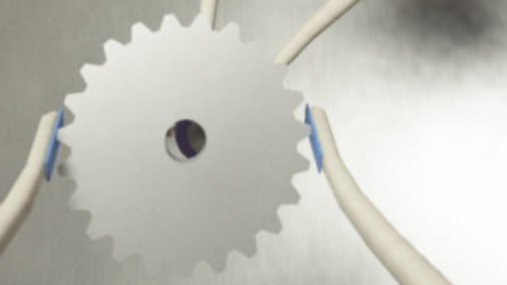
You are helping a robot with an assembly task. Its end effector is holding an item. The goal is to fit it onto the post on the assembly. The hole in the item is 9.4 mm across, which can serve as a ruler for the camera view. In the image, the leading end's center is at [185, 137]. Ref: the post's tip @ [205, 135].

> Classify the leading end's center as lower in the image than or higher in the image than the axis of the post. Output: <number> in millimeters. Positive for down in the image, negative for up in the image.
0

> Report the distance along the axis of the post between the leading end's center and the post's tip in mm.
Unclear from nearly end-on: probably 0 to 10 mm. A side view would help.
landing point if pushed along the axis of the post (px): [185, 136]
